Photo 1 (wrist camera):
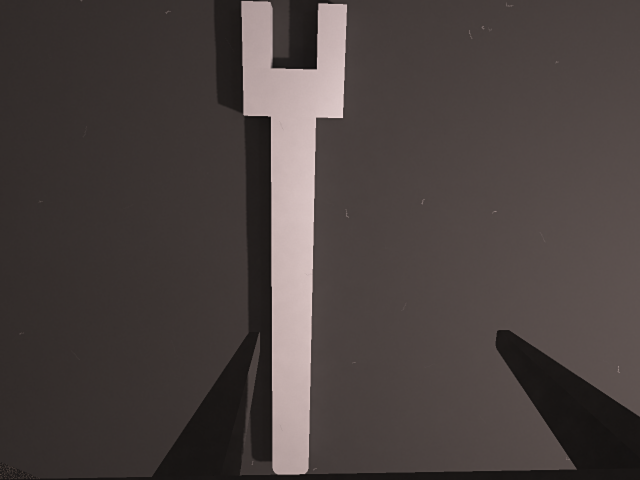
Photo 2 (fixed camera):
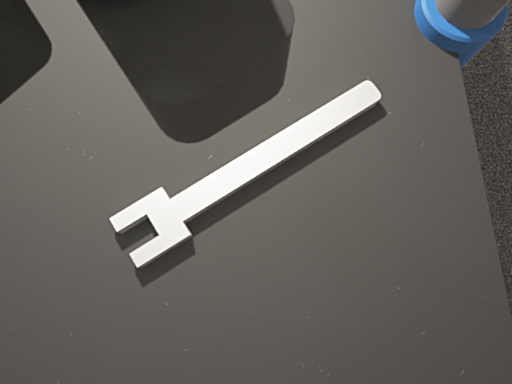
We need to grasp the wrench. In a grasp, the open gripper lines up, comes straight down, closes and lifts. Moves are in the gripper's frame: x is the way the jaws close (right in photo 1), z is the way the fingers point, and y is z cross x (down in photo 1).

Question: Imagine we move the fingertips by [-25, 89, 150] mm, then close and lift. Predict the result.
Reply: It swings in the fingers, since they grip too far from its center of mass.
